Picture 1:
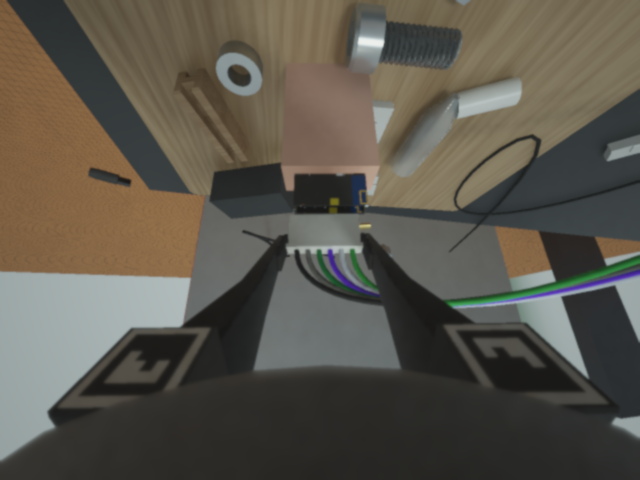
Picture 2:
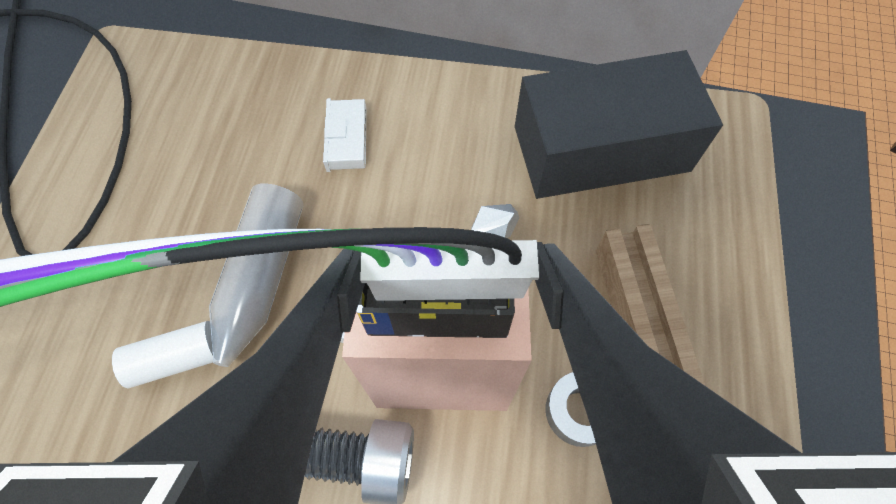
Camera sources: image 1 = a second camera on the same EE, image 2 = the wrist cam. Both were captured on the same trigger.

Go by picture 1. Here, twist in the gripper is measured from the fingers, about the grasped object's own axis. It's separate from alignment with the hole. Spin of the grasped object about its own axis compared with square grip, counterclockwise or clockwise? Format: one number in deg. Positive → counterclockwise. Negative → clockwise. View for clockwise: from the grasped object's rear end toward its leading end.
0.0
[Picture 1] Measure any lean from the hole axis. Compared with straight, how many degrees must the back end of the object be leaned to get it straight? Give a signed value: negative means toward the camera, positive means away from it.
+6.6°
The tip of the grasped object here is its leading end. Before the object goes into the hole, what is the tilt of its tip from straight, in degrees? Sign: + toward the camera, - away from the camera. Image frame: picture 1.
-6.6°
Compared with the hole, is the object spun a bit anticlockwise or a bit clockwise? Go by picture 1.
anticlockwise
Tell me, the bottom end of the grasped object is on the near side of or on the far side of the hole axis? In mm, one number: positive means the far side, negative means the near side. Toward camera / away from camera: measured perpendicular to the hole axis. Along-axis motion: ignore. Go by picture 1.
0.4
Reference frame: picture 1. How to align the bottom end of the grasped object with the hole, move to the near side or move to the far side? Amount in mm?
near side, 0.4 mm
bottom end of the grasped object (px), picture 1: (324, 217)
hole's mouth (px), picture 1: (330, 209)
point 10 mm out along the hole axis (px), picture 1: (330, 225)
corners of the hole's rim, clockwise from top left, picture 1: (295, 206), (365, 206), (362, 213), (296, 213)
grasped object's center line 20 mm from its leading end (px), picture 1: (324, 249)
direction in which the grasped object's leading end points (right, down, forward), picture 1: [0.00, -0.89, 0.45]
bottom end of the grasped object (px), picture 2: (449, 284)
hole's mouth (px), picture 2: (435, 292)
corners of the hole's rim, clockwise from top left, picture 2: (363, 275), (508, 278), (509, 309), (361, 307)
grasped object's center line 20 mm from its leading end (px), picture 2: (449, 260)
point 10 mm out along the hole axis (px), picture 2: (434, 278)
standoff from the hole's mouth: 4.9 mm
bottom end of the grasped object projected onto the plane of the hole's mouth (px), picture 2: (449, 290)
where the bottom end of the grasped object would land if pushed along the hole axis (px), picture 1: (323, 210)
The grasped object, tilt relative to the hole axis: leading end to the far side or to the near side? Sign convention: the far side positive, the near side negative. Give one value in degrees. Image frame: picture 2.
6.6
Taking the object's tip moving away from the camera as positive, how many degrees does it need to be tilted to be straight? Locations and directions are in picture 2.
-6.6°
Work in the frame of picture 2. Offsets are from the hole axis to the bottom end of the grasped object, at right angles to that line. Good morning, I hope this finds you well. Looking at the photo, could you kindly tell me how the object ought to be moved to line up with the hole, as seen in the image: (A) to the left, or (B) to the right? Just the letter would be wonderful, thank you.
A
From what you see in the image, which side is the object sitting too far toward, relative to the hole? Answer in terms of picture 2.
The right
